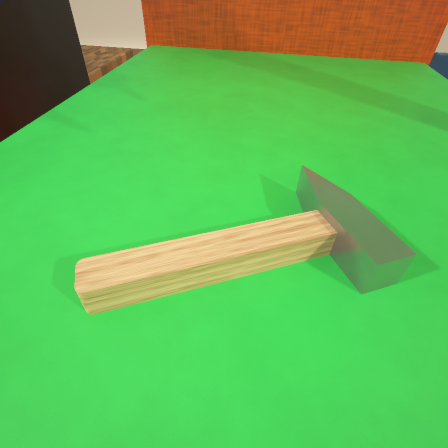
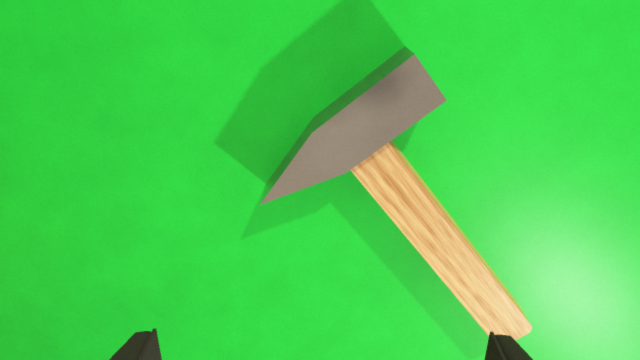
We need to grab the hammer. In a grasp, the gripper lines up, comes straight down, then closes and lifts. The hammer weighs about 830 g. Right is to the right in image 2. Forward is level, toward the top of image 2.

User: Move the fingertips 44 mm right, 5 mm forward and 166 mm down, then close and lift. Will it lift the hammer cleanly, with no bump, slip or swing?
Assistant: No

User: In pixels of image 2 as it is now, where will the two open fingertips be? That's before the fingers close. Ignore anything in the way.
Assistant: [320, 138] and [471, 139]

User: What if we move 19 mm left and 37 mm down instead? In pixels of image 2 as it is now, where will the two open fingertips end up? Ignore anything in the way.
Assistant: [141, 267] and [399, 269]

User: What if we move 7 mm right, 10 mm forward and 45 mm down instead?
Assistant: [214, 232] and [468, 234]

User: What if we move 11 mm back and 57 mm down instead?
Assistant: [209, 261] and [436, 263]
